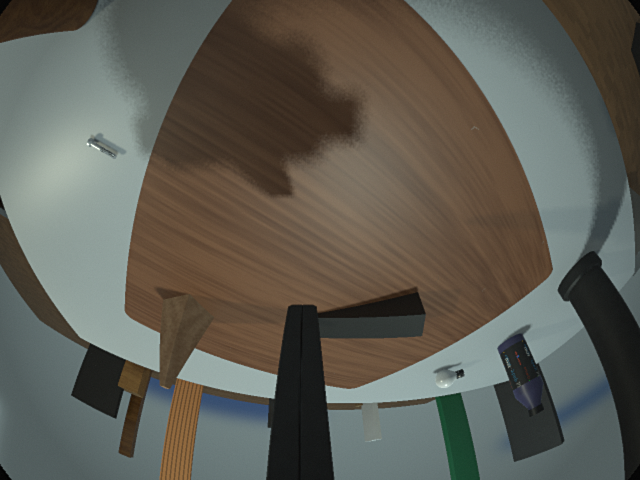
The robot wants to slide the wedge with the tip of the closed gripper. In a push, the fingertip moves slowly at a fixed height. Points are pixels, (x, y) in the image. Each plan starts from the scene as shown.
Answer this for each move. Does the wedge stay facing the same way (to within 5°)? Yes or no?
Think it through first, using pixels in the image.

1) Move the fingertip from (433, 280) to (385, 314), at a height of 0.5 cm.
Center of mass: (380, 321)
The line of the push goes through the center of mass.
The fingertip meets that side 52° from head-on, so it slides along it, and the force ends up left of the center of mass.
That turns it clockwise.
Answer: No

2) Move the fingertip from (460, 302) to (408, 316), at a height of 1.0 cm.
Center of mass: (380, 321)
The line of the push goes through the center of mass.
That leaves almost no lever to turn it.
Answer: Yes

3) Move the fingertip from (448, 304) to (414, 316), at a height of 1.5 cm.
Center of mass: (380, 321)
The line of the push goes through the center of mass.
That leaves almost no lever to turn it.
Answer: Yes
